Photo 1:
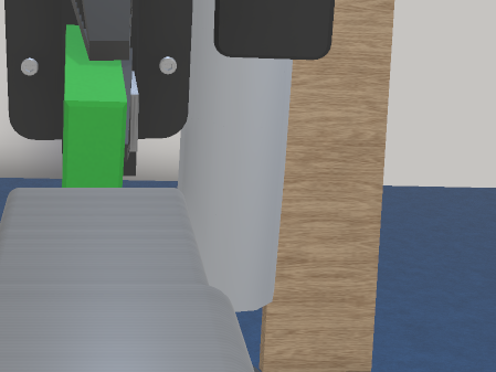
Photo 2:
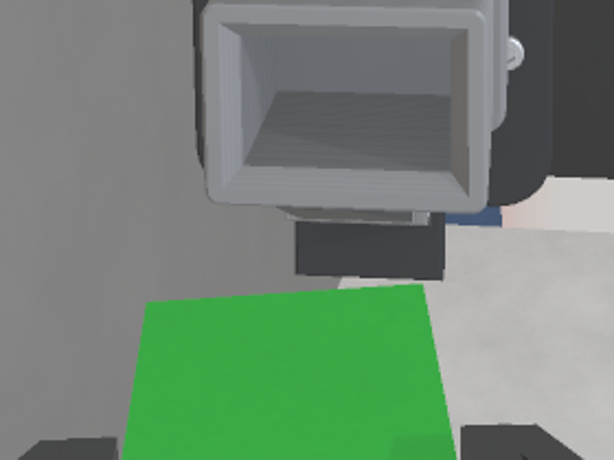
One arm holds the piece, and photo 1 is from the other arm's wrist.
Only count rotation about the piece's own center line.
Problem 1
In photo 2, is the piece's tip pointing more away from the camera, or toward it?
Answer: Away

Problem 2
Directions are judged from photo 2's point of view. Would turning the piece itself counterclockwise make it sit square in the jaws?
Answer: No

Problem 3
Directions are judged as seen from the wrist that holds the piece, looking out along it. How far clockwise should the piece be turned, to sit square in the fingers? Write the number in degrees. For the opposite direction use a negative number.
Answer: 2

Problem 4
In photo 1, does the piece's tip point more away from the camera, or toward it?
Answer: Toward

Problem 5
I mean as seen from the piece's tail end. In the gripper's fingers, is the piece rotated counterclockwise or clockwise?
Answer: Counterclockwise
